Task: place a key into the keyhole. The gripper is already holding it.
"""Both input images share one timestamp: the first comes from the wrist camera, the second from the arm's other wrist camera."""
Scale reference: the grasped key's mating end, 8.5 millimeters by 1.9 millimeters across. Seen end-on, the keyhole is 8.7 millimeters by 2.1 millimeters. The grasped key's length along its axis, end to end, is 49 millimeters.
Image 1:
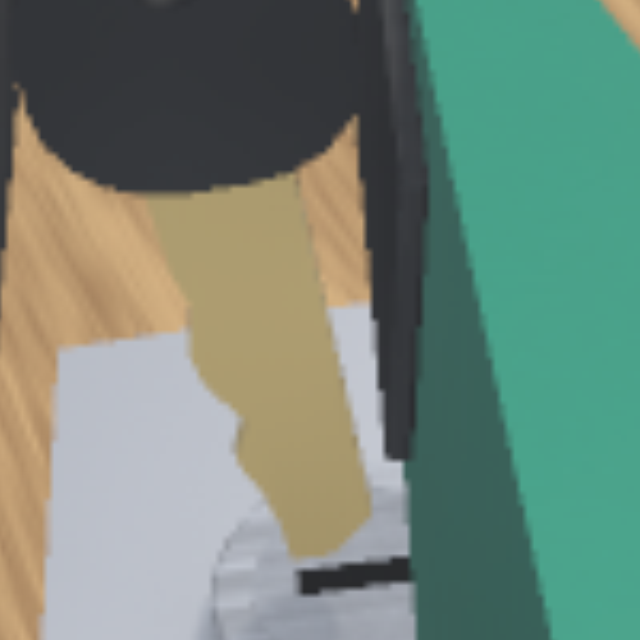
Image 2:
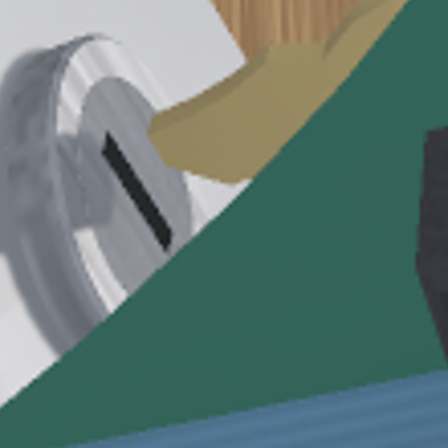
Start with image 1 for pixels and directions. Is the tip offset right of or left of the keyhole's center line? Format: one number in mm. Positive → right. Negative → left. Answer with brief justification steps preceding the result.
Tip at (311, 545), keyhole at (364, 574)
Gap along the axis ≈ 3.1 mm
Pushed straight in, it lands at (319, 579)
Its miss has a component of 44.7 px left
Scale that way ≈ 15.85 px/mm
Offset = 44.7 / 15.85 = 2.8 mm
Final answer: -2.8
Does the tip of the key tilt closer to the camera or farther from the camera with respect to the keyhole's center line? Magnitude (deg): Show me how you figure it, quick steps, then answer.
Tip at (311, 545)
30 mm back along its center line: (221, 186)
If it were straight, that would be at (220, 181)
The difference has a component of 5.6 px closer to the camera
At about 11.26 px/mm, that's 5.6 / 11.26 = 0.5 mm
Its back end leans asin(0.5 / 30) = 1° that way, so its tip points farther from the camera
Final answer: farther, 1°
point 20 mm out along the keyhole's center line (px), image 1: (310, 343)
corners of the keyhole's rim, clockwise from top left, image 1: (295, 571), (432, 552), (435, 578), (297, 597)
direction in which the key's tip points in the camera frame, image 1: [0.20, 0.82, 0.54]
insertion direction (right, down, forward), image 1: [0.20, 0.83, 0.53]
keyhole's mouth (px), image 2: (137, 193)
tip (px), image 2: (159, 140)
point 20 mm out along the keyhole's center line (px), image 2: (423, 83)
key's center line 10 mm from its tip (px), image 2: (301, 87)
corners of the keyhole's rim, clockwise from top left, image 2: (107, 129), (172, 232), (167, 256), (100, 153)
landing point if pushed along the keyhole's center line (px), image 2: (116, 157)
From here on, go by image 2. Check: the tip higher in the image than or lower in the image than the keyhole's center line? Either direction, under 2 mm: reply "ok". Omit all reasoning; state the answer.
higher
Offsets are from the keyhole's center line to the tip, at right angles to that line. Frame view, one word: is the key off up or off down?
up
